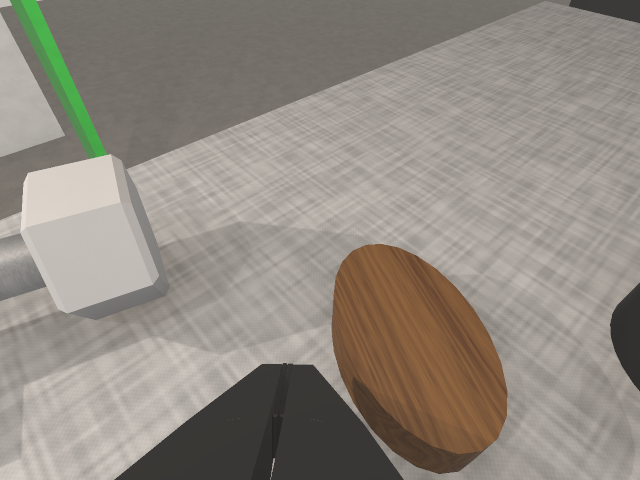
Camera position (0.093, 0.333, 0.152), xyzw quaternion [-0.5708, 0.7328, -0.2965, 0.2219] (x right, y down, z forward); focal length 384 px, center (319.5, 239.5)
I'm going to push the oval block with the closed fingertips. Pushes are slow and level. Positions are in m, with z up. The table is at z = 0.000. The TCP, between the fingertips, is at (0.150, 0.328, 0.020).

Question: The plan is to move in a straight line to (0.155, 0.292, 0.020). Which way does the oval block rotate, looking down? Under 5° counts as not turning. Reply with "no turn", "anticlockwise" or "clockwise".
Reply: no turn

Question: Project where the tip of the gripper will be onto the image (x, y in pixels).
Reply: (379, 346)

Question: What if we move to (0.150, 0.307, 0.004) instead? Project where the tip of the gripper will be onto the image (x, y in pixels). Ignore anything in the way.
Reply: (341, 384)

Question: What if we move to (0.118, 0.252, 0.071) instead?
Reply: (621, 342)
